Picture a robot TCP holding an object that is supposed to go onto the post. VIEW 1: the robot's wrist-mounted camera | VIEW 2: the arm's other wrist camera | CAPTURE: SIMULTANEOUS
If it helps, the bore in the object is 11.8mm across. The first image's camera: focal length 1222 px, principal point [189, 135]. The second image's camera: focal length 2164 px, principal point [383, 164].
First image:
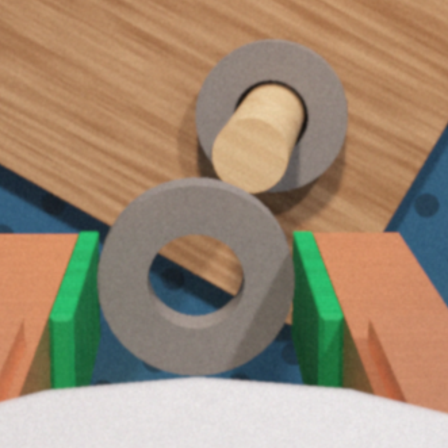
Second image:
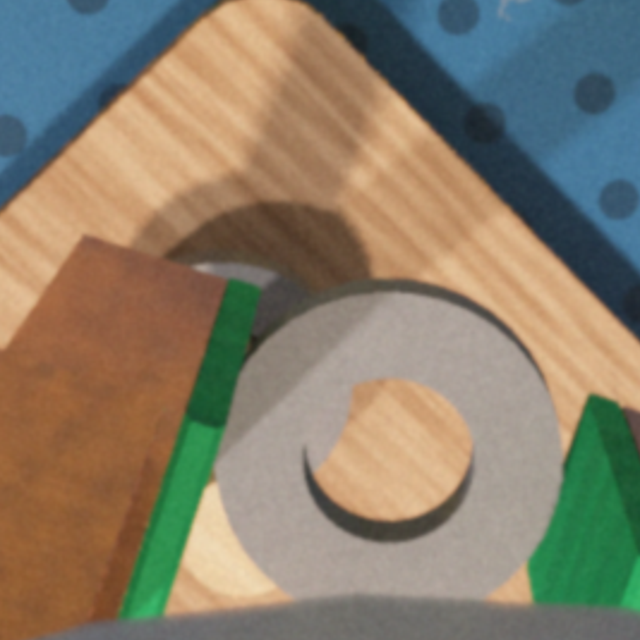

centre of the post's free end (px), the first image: [249, 155]
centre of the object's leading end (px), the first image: [195, 270]
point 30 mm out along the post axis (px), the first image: [222, 206]
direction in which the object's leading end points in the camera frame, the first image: [0.00, -0.17, 0.98]
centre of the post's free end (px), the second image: [245, 535]
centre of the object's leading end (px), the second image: [388, 440]
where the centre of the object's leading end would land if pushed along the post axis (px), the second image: [372, 398]
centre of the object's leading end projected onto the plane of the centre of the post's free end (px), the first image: [205, 252]
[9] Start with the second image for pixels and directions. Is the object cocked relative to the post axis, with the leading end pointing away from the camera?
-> yes
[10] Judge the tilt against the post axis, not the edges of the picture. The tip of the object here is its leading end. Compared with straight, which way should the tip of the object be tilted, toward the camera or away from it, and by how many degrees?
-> Toward the camera, 5°
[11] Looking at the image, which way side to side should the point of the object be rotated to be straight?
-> Left
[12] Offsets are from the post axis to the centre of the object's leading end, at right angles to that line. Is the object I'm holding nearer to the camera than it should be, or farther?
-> It's nearer than it should be.
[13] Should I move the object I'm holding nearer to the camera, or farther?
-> I should move it farther.
